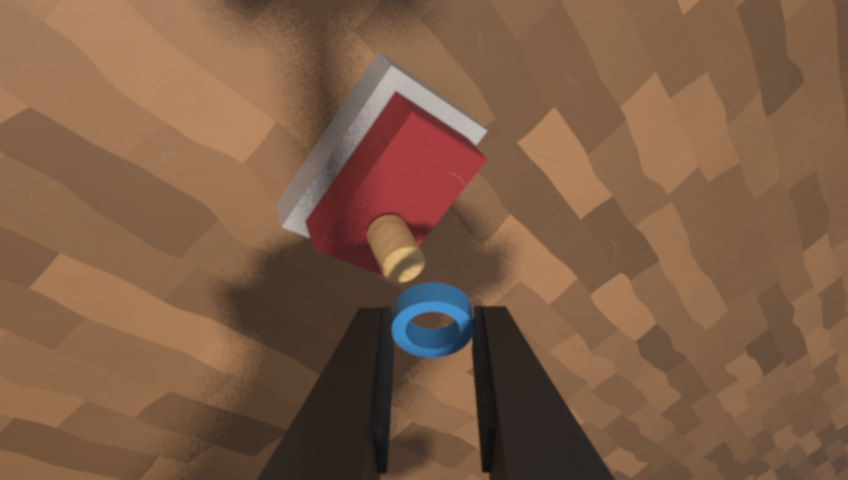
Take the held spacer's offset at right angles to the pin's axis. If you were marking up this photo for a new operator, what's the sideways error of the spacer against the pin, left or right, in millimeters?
Right, 1 mm
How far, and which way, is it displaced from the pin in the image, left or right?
1 mm right
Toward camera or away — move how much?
1 mm away from the camera.
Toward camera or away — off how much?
1 mm toward the camera.
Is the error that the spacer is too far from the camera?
No
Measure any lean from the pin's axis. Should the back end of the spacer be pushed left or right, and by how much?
Right, 19°
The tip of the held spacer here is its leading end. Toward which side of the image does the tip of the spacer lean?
Right
